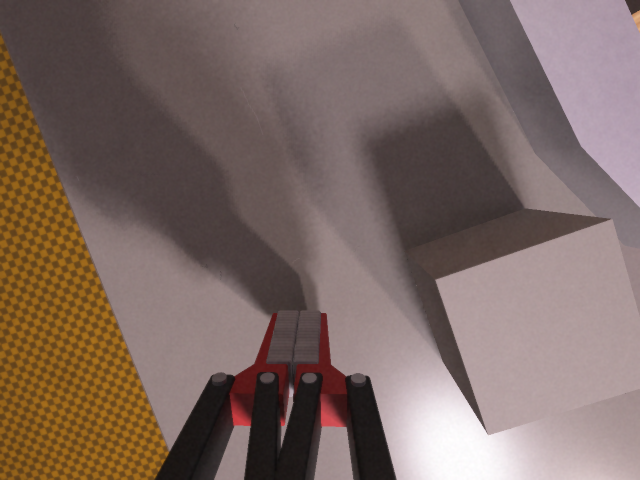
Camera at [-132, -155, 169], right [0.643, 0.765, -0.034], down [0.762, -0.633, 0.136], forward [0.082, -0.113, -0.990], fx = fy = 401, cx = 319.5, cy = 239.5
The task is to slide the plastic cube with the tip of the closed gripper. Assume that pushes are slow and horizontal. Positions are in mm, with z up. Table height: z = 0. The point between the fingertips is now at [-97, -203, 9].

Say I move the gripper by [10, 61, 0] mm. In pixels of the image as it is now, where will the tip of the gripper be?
[432, 251]

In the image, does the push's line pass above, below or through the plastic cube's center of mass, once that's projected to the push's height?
Above it

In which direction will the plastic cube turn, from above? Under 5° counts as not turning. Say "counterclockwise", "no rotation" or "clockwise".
clockwise

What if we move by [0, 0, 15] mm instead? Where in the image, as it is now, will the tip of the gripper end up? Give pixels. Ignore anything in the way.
[296, 340]

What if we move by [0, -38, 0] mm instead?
[233, 380]
